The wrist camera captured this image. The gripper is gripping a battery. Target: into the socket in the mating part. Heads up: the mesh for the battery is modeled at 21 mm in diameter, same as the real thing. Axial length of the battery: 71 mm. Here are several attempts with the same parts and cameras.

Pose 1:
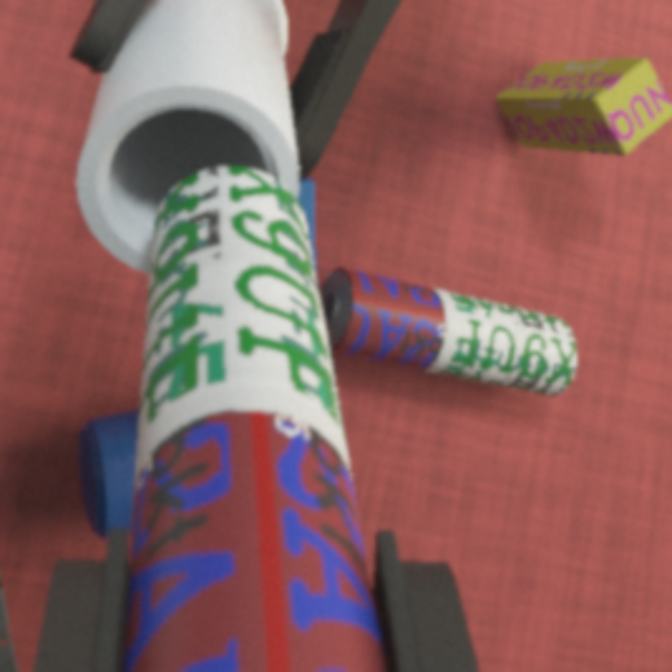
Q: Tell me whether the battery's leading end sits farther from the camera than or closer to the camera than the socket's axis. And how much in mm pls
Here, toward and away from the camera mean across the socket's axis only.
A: 6.9 mm farther
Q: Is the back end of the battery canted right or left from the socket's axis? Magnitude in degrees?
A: 2° right
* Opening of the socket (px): (188,186)
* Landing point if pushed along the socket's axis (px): (229,231)

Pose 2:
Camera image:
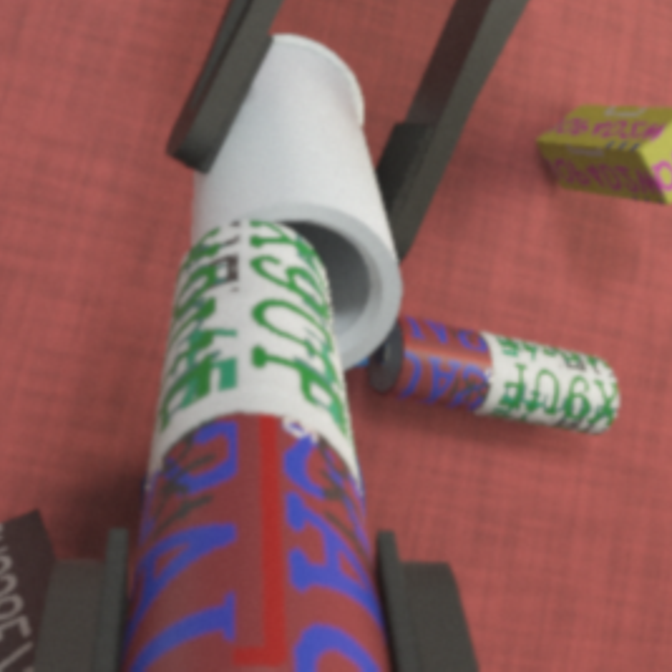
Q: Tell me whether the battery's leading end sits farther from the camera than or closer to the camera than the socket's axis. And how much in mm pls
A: 2.8 mm closer
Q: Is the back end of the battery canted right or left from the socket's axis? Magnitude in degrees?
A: 1° left
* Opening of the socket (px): (294,294)
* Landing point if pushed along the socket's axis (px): (250,280)

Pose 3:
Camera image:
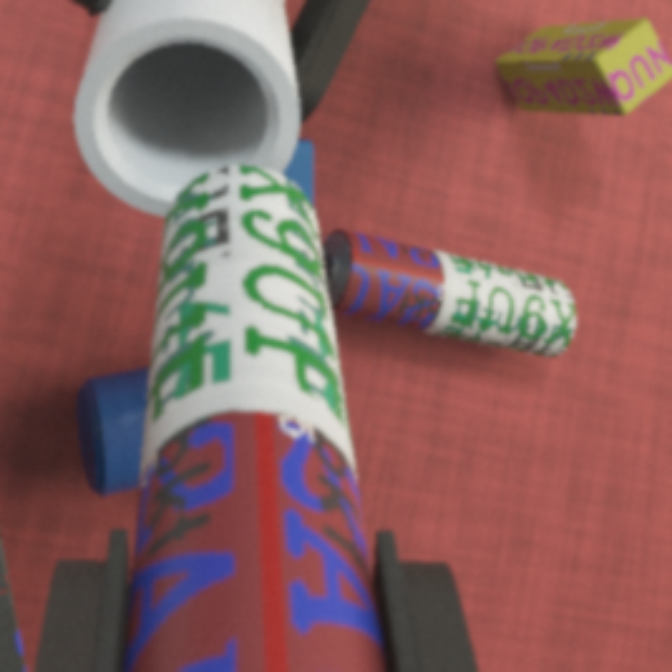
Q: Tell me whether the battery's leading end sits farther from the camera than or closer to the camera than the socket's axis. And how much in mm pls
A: 15.9 mm farther
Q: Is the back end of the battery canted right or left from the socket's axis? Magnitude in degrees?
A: 0°
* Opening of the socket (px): (187,121)
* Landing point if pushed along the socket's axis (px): (239,225)

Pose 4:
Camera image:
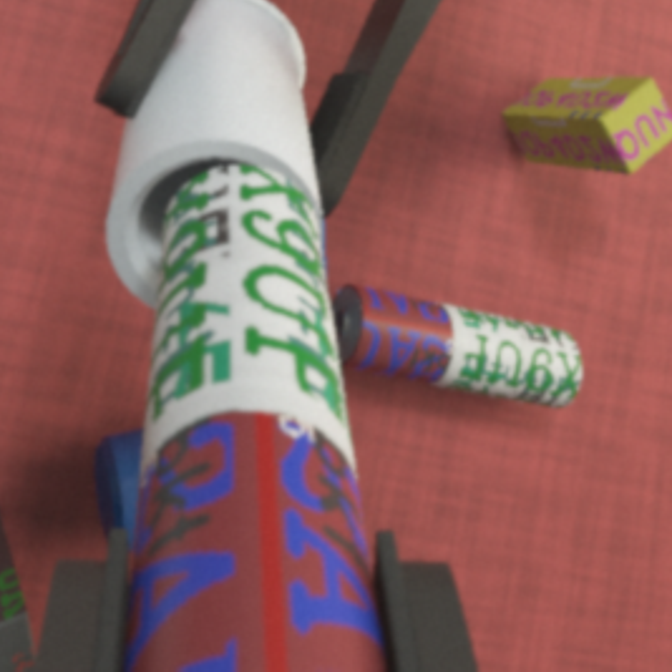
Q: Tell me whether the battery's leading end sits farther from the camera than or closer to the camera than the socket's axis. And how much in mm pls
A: 1.7 mm closer
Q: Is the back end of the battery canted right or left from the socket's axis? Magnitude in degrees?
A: 0°
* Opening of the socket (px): (214,235)
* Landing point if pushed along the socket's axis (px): (239,224)

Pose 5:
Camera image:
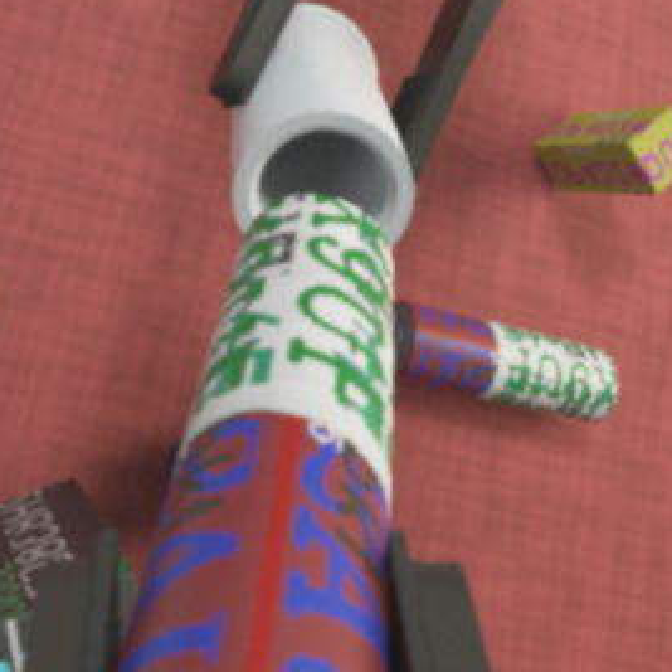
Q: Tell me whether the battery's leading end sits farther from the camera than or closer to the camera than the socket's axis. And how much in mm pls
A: 5.8 mm closer
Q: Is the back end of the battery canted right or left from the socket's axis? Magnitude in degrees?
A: 10° left
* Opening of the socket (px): (323,195)
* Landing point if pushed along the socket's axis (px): (299,167)

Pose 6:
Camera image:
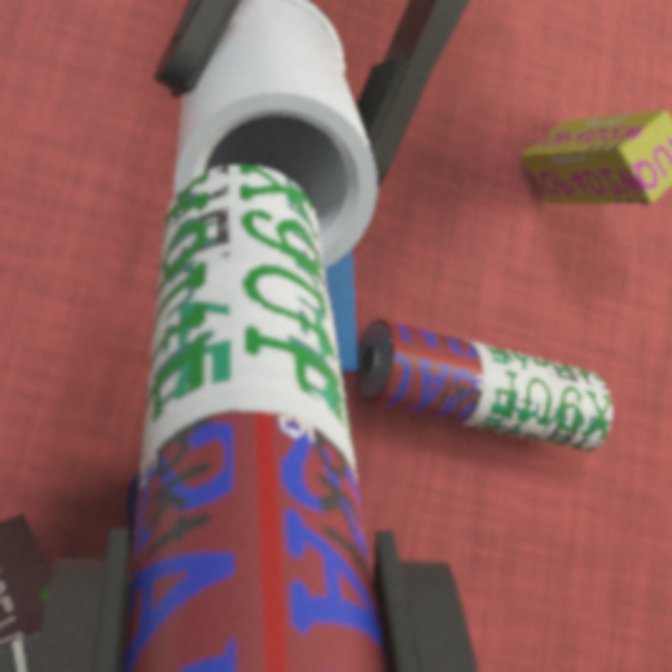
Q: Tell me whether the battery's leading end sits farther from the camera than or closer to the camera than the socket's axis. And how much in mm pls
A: 0.0 mm
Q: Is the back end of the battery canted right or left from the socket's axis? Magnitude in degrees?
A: 1° left
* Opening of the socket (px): (275,188)
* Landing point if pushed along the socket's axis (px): (238,191)

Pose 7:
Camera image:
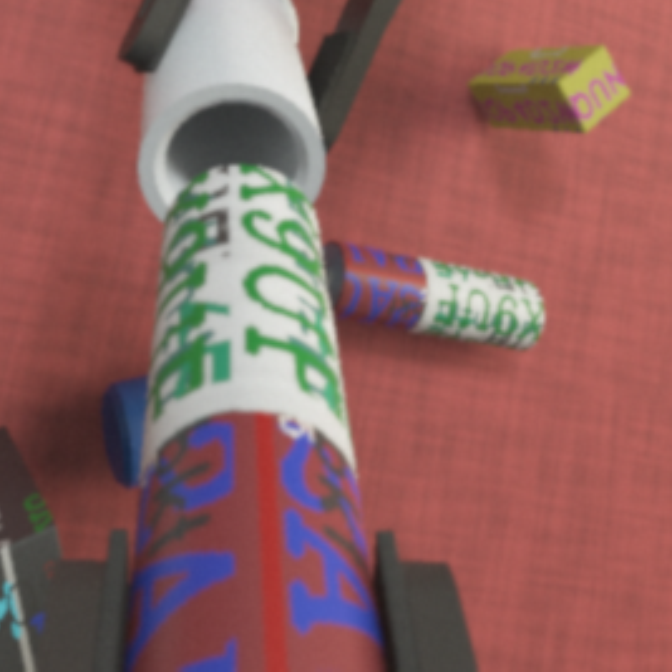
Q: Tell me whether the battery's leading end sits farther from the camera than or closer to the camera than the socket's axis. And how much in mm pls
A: 4.6 mm closer
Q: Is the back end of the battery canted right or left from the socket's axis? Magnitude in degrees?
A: 2° left
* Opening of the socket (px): (232,167)
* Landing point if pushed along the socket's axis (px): (230,142)

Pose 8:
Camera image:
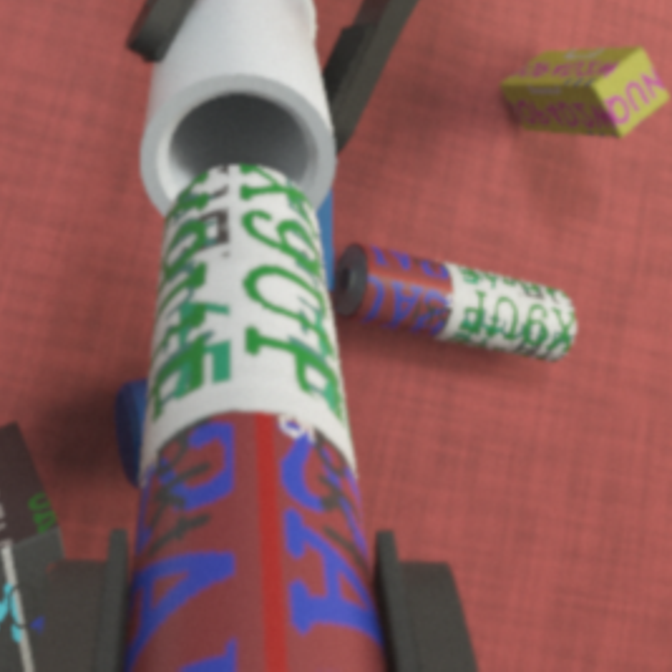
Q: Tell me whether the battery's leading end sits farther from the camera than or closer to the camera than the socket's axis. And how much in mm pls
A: 0.0 mm
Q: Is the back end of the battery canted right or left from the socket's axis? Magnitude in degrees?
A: 0°
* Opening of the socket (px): (238,161)
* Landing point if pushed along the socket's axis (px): (238,161)
